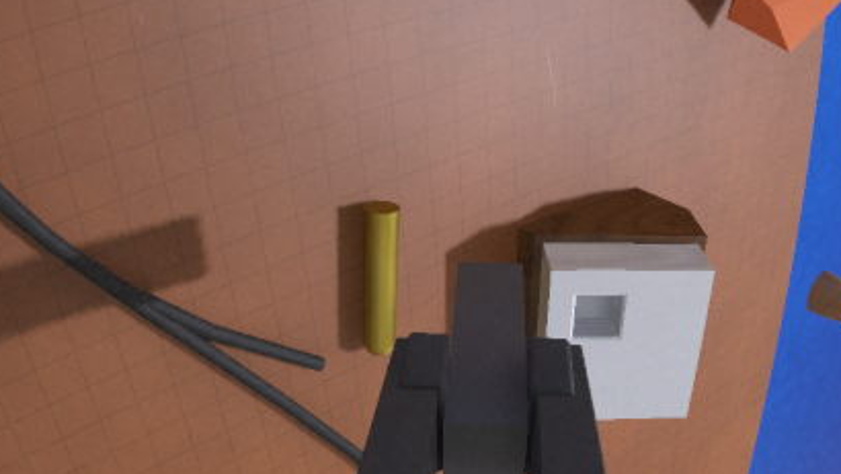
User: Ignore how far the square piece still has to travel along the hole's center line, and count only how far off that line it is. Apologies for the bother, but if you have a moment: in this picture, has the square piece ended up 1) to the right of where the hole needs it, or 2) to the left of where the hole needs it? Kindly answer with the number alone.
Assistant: 2
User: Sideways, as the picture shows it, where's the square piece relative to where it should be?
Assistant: Too far left
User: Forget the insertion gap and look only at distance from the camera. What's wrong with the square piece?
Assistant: Too close to the camera.
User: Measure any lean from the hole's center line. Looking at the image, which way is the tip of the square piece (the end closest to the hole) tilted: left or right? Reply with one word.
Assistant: right
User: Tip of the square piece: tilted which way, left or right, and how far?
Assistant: 5.7° to the right
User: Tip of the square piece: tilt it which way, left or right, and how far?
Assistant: 5.7° to the left
